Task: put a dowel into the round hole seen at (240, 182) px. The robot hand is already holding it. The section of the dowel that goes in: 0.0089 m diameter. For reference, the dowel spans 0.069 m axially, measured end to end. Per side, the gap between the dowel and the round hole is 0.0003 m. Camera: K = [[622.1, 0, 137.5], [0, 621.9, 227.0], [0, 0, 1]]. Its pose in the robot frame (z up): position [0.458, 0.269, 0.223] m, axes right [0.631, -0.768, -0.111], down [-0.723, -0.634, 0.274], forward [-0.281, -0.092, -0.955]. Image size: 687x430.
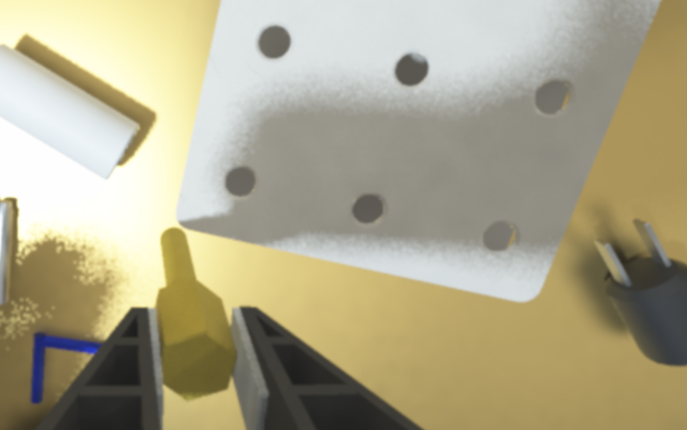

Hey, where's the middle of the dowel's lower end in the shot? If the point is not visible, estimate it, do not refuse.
[173, 238]
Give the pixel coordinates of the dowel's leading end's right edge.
[185, 238]
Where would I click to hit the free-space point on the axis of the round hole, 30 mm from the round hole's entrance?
[245, 205]
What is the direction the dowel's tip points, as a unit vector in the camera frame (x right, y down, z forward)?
[-0.02, -0.39, 0.92]
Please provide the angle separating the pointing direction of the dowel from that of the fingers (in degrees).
0.0 degrees
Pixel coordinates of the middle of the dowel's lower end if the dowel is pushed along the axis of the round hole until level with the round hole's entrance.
[173, 236]
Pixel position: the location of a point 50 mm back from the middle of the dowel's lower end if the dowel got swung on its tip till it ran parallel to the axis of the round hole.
[161, 298]
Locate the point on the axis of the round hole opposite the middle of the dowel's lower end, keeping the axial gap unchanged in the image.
[240, 184]
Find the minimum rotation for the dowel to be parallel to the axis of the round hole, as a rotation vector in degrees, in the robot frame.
[-10, 1, 0]
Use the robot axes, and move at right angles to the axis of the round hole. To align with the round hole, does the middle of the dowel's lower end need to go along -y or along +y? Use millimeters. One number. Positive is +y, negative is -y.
-4.3
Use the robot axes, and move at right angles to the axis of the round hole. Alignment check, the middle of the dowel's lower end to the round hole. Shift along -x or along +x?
+x
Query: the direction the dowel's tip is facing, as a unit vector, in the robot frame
[0.01, 0.18, -0.98]
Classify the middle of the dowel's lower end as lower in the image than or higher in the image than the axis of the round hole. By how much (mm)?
lower, 18.3 mm
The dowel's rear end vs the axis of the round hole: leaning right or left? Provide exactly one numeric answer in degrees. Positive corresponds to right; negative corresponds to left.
7.6
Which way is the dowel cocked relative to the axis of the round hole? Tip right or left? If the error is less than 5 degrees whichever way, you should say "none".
left
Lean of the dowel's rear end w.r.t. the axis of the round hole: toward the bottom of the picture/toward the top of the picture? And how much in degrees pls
down, 7.1 degrees
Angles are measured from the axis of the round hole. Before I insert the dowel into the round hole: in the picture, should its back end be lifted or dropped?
Lifted
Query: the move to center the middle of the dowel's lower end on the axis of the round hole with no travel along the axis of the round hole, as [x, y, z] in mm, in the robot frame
[27.2, -4.3, 0.0]
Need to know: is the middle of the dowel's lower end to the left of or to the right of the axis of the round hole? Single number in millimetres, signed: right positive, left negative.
-20.6
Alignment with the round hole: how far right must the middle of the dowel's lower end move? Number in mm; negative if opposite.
20.6
